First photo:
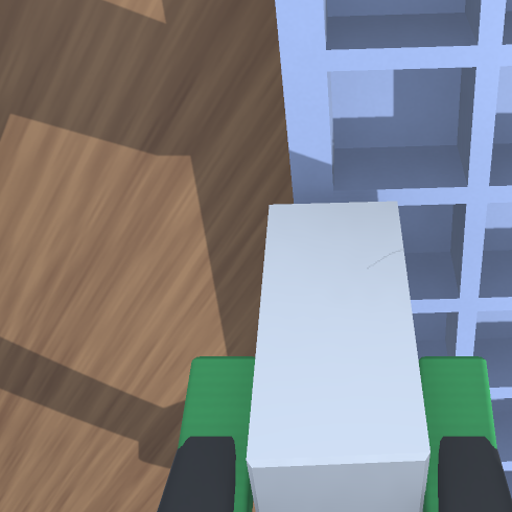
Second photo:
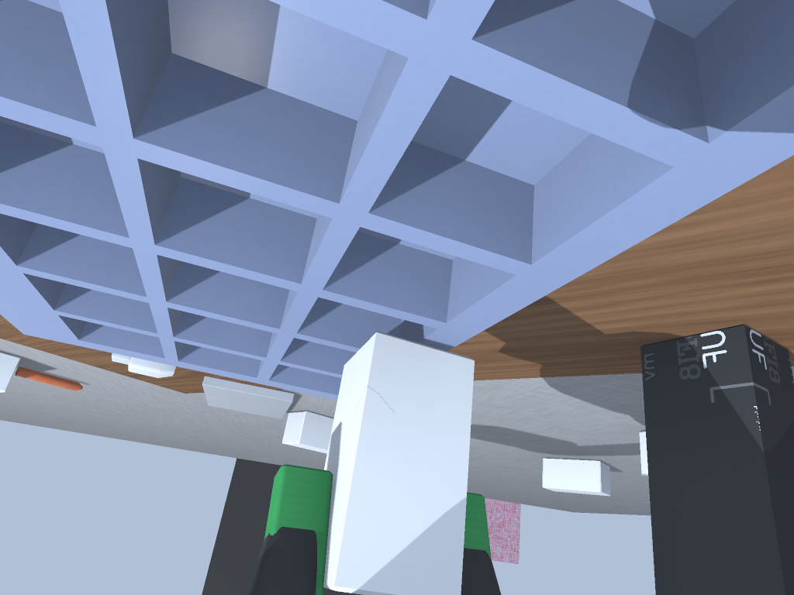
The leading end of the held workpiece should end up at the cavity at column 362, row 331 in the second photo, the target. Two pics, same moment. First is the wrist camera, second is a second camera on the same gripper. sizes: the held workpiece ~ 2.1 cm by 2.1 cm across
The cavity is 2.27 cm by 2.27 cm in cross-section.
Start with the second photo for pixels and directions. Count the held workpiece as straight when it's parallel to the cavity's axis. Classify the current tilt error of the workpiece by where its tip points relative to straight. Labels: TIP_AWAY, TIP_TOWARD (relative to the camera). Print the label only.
TIP_AWAY

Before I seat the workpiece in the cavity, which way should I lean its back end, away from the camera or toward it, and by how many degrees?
Away from the camera, by 5 degrees.

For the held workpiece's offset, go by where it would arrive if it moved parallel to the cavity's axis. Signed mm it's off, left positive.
-9.8 mm

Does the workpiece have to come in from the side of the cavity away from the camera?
Yes

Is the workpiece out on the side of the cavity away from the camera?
Yes
